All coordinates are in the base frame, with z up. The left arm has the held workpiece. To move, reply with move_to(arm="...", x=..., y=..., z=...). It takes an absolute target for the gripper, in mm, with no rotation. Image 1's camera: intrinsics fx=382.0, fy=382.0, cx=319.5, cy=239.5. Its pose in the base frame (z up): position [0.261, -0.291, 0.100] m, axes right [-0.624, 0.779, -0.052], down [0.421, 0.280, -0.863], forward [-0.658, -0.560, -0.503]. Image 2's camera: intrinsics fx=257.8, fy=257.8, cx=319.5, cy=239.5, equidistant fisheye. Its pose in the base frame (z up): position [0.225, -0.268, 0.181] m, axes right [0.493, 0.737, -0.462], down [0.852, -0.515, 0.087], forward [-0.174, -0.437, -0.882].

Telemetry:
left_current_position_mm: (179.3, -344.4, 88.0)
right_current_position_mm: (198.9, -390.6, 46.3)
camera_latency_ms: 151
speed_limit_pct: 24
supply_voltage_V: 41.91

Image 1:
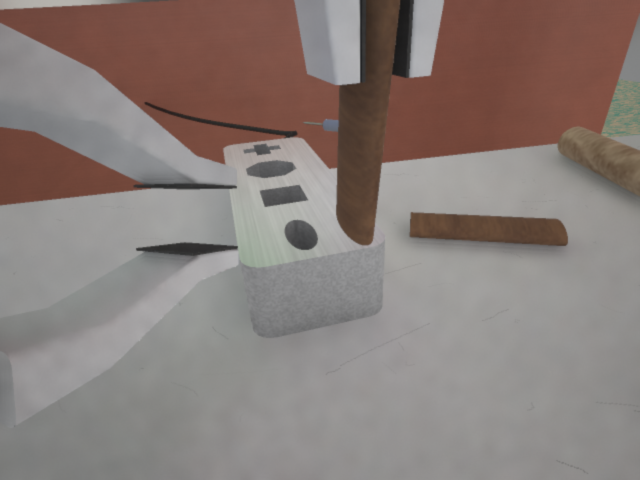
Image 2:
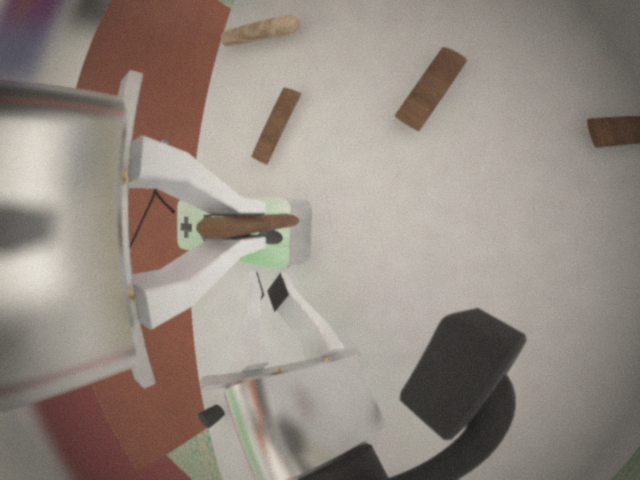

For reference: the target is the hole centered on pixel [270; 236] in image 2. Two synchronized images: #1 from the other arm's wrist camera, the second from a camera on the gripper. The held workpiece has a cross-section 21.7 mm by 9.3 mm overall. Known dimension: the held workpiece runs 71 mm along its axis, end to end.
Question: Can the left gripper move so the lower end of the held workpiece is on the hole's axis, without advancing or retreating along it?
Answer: move_to(arm="left", x=177.5, y=-369.5, z=88.0)
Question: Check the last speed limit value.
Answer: 24%
